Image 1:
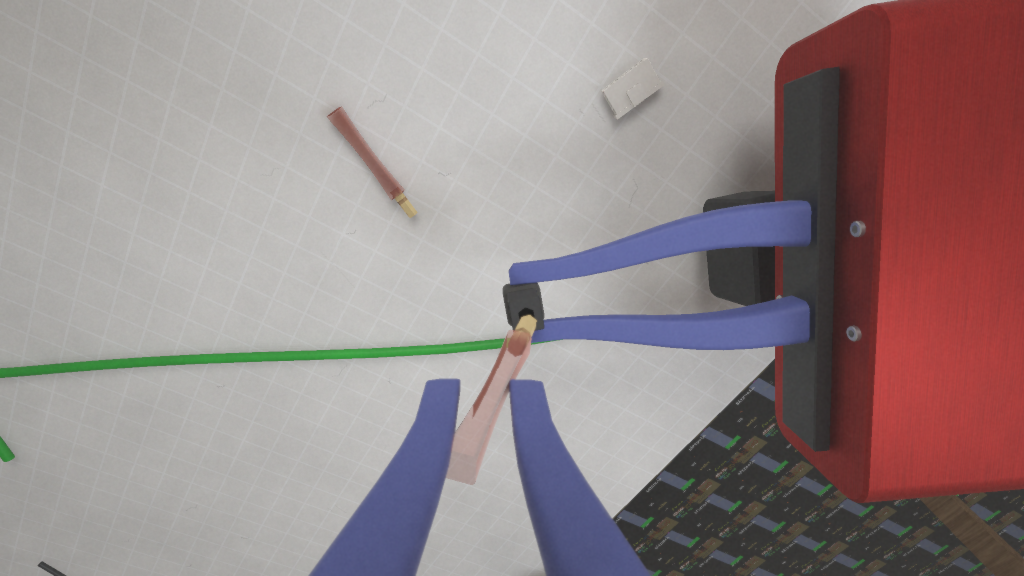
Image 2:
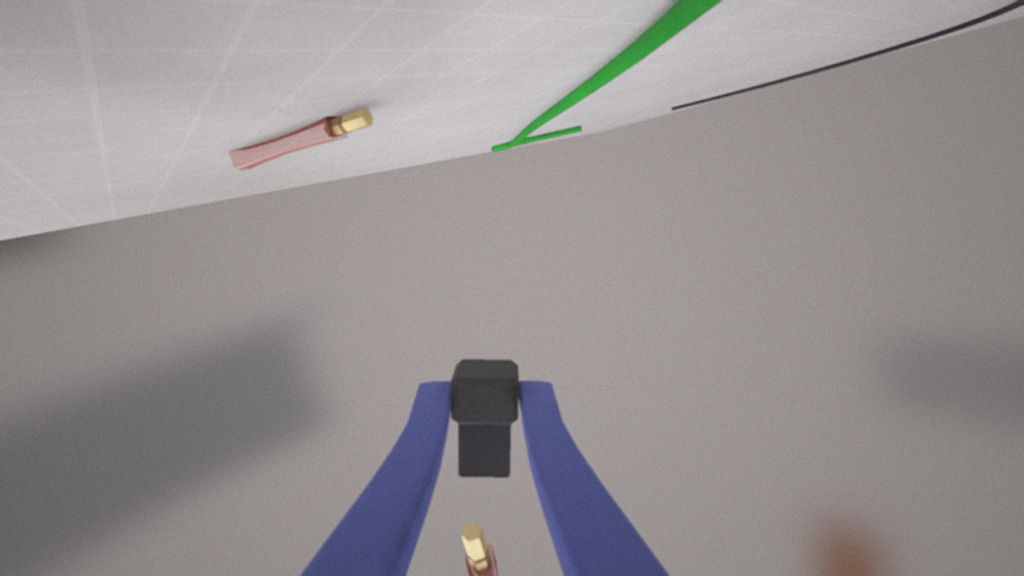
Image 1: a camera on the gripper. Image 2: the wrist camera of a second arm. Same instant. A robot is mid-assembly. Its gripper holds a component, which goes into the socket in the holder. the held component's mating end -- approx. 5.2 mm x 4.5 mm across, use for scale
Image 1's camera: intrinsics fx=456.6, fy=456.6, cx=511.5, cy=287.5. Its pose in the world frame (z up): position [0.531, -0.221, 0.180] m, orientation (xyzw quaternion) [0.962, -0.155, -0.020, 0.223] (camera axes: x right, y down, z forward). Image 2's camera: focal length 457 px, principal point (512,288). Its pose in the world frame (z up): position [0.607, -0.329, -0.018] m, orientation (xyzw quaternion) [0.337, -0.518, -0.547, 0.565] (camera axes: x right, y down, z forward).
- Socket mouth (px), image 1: (526,315)
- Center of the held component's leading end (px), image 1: (528,322)
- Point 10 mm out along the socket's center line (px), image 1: (528,324)
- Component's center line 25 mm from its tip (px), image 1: (506,368)
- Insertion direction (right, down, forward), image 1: [-0.04, -0.21, 0.98]
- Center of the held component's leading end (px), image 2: (471,531)
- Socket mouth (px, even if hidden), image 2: (485,464)
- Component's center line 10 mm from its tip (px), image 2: (479,554)
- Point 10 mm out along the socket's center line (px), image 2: (484,502)
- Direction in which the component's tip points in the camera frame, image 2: [-0.14, -0.85, -0.50]
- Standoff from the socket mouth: 18 mm
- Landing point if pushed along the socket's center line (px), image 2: (471,464)
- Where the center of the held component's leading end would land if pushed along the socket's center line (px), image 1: (524,306)

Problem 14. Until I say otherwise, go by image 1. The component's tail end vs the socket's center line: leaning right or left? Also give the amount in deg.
20° left

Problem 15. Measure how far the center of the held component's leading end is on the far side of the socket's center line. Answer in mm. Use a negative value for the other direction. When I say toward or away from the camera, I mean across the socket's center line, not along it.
-3

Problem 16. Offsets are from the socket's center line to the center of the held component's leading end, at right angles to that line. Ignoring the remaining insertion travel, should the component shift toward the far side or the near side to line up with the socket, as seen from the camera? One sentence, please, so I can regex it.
It should shift toward the far side.

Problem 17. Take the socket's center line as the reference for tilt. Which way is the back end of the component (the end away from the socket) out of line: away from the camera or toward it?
Away from the camera

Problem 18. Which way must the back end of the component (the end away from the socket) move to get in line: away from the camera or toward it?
Toward it

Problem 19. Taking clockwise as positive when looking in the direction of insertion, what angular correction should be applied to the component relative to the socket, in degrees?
-16°

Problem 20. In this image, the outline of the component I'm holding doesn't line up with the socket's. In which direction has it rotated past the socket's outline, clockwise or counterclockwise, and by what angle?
Clockwise, 16°.
